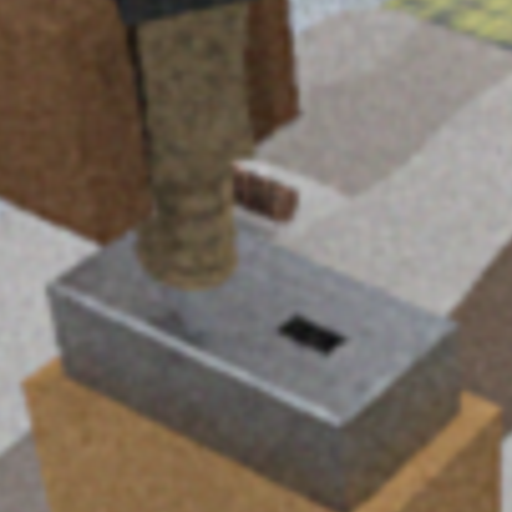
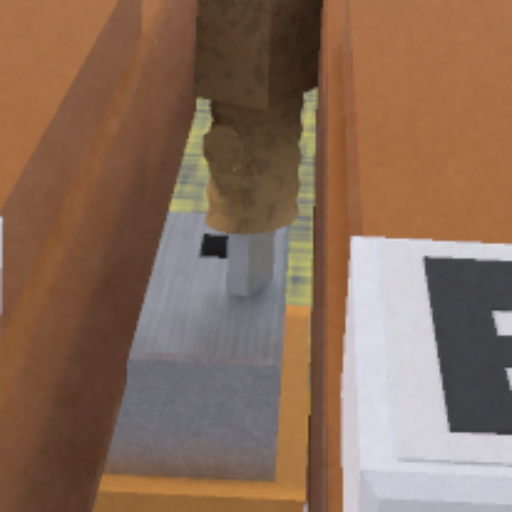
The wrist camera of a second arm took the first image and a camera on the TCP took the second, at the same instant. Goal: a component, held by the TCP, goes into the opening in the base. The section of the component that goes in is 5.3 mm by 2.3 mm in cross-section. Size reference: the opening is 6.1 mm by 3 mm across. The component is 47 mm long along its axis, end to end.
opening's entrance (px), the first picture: (311, 334)
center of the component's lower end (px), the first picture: (192, 315)
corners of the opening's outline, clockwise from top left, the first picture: (273, 331), (295, 313), (349, 338), (327, 356)
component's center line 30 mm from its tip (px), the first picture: (167, 23)
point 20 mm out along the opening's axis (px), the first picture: (294, 146)
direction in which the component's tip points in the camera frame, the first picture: [-0.08, 0.79, 0.60]
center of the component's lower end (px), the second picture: (249, 286)
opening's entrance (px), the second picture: (216, 245)
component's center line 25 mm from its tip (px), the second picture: (260, 34)
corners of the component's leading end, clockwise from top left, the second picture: (226, 292), (252, 275), (273, 280), (246, 297)
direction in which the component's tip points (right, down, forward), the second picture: [-0.05, 0.99, 0.12]
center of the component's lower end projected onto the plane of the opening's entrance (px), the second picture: (249, 289)
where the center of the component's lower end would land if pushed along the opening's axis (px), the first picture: (192, 317)

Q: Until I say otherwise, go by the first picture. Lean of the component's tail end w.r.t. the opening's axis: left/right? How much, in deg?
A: right, 2°

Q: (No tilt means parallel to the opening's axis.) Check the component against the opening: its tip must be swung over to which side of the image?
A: Right

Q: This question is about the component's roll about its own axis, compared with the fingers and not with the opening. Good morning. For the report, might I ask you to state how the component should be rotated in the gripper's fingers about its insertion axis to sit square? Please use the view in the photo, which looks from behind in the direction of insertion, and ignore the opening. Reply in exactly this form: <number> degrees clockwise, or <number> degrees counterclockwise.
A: 26 degrees counterclockwise

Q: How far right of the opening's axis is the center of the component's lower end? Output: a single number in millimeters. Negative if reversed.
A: -10

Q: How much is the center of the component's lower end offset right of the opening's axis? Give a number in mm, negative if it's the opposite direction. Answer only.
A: -10

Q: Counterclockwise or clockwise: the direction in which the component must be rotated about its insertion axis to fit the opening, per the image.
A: counterclockwise

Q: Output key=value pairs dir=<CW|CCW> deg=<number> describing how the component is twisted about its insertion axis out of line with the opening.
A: dir=CW deg=26

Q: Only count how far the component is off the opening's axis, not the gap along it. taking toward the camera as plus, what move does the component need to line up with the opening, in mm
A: +4 mm

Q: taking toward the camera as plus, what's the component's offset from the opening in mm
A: -4 mm
